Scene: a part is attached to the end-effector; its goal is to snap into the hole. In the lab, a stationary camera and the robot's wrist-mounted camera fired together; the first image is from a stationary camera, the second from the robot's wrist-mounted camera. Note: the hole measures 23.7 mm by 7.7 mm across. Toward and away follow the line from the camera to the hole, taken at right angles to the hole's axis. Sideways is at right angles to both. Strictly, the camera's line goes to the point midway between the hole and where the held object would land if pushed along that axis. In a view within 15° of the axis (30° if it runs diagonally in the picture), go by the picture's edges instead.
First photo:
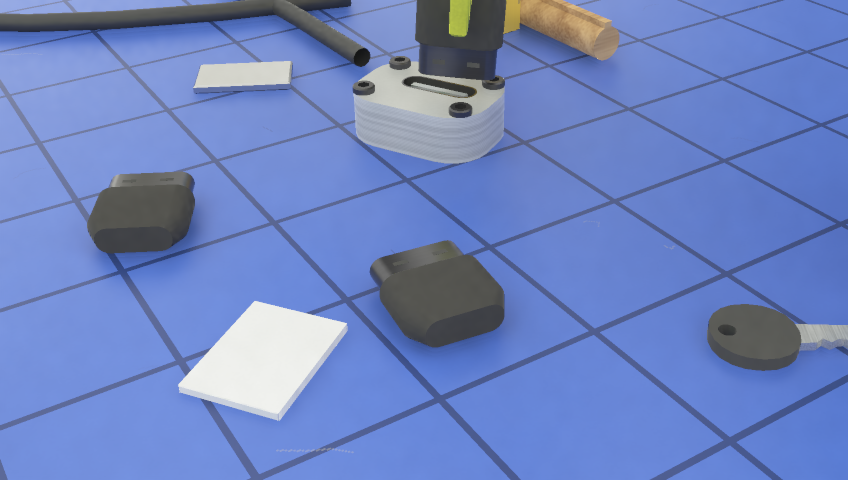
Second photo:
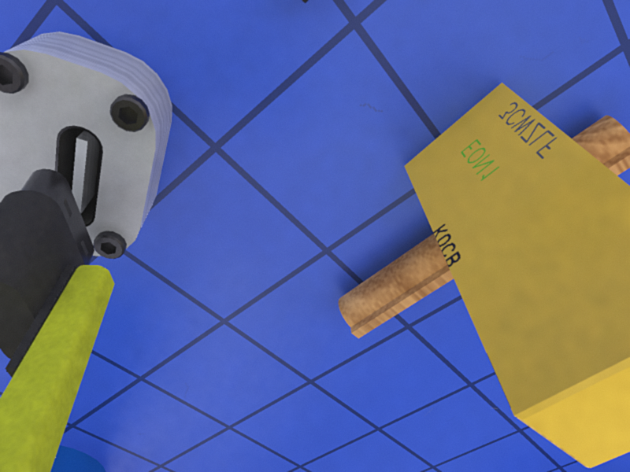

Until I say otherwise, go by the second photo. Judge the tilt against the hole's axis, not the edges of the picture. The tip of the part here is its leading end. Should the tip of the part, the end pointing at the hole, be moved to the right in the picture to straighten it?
Yes
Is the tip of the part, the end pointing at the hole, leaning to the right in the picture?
No
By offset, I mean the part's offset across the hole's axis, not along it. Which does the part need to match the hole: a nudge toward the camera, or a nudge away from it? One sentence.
It needs a nudge toward the camera.
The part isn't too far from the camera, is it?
Yes, it is.
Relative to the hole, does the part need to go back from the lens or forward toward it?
Forward toward the lens, 5.5 mm.
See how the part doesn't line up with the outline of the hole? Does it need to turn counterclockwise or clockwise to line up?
clockwise
